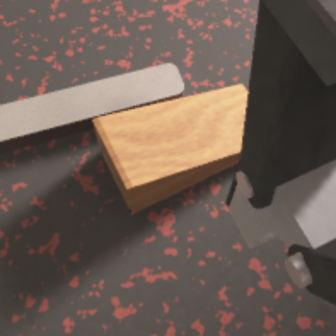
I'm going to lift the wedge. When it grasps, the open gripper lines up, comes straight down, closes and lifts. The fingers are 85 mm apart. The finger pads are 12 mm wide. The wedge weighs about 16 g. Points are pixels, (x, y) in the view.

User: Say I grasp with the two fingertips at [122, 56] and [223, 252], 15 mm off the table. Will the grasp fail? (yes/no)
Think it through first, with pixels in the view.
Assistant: Way in: clear.
The fingers overlap it by 6 mm from their tips.
Width at the pads: 28 mm
Once gripped, the pads press on it head-on.
Weight: about 16 g
Center of mass: [171, 145], 3 mm horizontally from the middle of where it's gripped
The pads can hold that.
Answer: no
